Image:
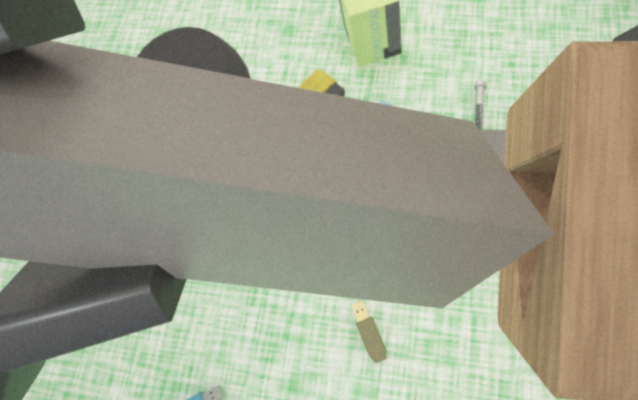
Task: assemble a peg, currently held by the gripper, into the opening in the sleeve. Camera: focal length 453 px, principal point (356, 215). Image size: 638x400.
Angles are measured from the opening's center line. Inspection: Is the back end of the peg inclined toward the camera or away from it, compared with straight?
The back end is inclined 17° toward the camera.
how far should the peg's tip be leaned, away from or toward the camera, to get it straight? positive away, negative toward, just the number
-17°
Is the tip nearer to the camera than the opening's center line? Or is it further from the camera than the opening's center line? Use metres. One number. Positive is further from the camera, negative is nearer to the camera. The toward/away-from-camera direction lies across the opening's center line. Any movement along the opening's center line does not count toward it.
-0.0100
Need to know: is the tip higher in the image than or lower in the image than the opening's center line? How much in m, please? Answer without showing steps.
Lower, 0.0006 m
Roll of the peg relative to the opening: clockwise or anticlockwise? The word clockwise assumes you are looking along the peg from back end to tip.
Clockwise
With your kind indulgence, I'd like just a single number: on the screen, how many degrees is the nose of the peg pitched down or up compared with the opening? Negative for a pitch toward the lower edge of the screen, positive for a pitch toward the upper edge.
-6°
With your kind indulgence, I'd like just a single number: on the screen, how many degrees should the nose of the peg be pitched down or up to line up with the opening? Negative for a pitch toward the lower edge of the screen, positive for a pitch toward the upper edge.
+6°
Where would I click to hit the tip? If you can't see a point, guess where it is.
(480, 220)
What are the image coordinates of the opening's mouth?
(525, 218)
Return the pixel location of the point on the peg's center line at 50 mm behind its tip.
(152, 170)
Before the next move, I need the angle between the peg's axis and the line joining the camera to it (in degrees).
65 degrees
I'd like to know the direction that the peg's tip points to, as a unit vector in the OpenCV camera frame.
[0.98, 0.14, 0.17]
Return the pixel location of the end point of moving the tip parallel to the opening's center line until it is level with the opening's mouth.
(541, 222)
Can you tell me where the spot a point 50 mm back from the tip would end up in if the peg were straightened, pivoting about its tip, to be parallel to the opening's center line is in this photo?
(184, 207)
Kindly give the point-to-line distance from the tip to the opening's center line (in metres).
0.0100 m
